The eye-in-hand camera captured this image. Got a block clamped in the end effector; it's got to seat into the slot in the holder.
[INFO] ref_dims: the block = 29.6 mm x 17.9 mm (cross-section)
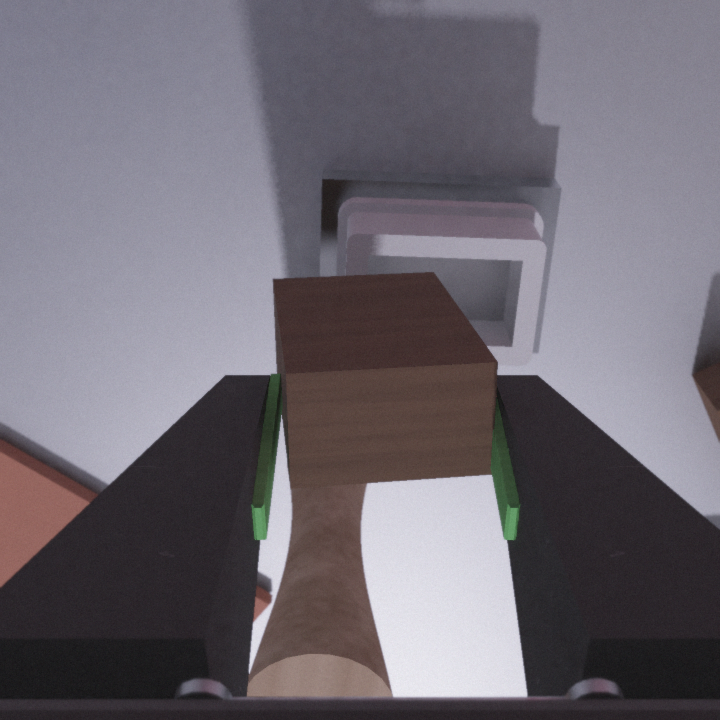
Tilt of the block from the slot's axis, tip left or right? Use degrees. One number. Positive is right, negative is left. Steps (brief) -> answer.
Tip at [354, 321]
30 mm back along its center line: [377, 385]
If it were straight, that would be at [354, 399]
The difference has a component of 25.1 px right
At about 6.38 px/mm, that's 25.1 / 6.38 = 3.9 mm
Its tail end leans asin(3.9 / 30) = 7° that way, so its tip points left
So: -7

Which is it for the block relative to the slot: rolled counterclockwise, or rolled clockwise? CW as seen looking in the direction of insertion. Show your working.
Across its tip, its midline runs from [274, 325] to [432, 317]
Matched to the slot, that would run from [274, 322] to [432, 320]
So it's rolled about 2° counterclockwise
So: Counterclockwise

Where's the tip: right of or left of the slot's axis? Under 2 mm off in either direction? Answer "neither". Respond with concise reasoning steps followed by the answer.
Tip at [354, 321], slot at [442, 302]
Gap along the axis ≈ 15.6 mm
Pushed straight in, it lands at [354, 289]
Its miss has a component of 85.8 px left
Scale that way ≈ 4.96 px/mm
Offset = 85.8 / 4.96 = 17.3 mm
So: Left

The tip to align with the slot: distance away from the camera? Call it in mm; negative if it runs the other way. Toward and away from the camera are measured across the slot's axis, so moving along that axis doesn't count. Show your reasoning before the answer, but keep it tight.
Tip at [354, 321], slot at [442, 302]
Gap along the axis ≈ 15.6 mm
Pushed straight in, it lands at [354, 289]
Its miss has a component of 22.0 px closer to the camera
Scale that way ≈ 4.58 px/mm
Offset = 22.0 / 4.58 = 4.8 mm
So: 4.8

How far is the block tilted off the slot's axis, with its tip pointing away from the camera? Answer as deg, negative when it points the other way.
4

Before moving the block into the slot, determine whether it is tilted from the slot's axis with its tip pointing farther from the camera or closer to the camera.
Farther

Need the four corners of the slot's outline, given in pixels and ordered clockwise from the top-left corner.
[368, 254], [523, 260], [512, 346], [364, 341]

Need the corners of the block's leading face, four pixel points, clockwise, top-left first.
[272, 278], [433, 271], [431, 361], [276, 370]

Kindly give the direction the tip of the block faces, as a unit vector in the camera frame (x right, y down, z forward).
[-0.13, -0.37, 0.92]

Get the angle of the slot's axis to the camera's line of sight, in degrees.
23
